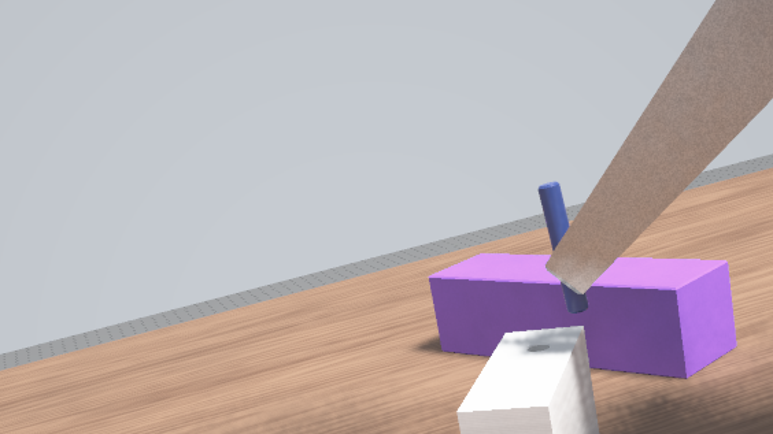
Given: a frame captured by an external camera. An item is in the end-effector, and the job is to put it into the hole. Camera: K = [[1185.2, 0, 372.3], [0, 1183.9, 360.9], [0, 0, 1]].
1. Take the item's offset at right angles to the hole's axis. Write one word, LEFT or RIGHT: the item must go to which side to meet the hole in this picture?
LEFT
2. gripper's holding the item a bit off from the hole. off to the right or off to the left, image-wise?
to the right
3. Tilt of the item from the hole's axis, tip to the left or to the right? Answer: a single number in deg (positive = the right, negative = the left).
4.9
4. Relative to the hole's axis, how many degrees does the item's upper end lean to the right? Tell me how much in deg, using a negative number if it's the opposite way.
-4.9
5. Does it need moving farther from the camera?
Yes.
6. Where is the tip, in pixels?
[578, 310]
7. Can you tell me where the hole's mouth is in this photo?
[538, 347]
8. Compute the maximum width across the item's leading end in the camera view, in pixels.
17 px
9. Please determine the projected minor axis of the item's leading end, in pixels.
4 px
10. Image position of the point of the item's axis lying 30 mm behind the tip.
[549, 191]
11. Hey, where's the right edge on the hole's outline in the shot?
[549, 345]
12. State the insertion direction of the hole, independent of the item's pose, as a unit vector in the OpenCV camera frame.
[0.19, 0.94, 0.29]
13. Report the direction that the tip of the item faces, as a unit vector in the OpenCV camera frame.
[0.27, 0.94, 0.22]
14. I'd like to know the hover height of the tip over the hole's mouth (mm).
8.8 mm
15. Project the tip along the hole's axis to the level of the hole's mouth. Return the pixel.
[583, 344]
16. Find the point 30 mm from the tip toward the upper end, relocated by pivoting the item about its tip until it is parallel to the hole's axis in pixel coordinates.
[560, 190]
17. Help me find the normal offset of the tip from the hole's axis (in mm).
11.6 mm
